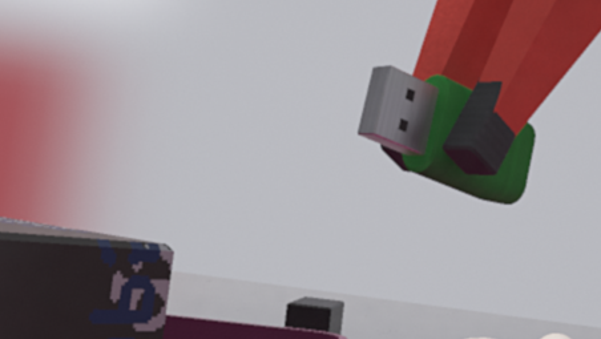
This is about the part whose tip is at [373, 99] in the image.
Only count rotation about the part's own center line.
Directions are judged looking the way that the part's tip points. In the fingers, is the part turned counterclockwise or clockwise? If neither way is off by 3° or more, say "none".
none
